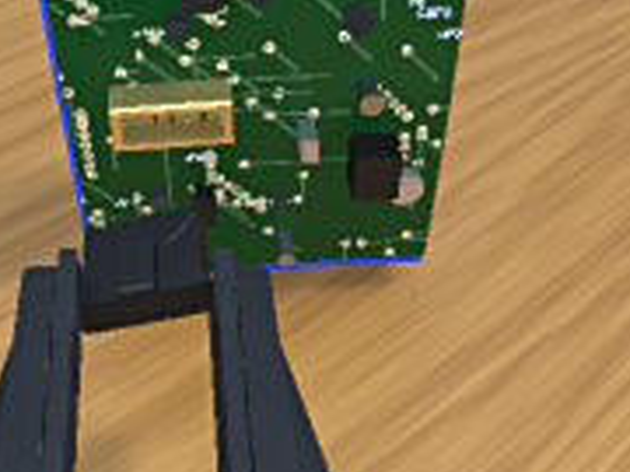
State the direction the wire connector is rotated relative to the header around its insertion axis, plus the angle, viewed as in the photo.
counterclockwise, 11°
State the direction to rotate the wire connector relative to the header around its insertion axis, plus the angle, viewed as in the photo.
clockwise, 11°
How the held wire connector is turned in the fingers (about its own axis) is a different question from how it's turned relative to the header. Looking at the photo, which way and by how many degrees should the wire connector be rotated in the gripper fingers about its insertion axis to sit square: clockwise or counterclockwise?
clockwise, 16°
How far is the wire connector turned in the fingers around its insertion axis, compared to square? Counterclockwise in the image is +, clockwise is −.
16°
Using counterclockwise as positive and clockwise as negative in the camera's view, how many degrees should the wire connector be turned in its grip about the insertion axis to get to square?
-16°
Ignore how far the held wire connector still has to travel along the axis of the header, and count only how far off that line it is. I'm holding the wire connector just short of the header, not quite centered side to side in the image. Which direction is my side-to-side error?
Leftward.
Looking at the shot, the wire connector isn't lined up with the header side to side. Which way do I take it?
Right
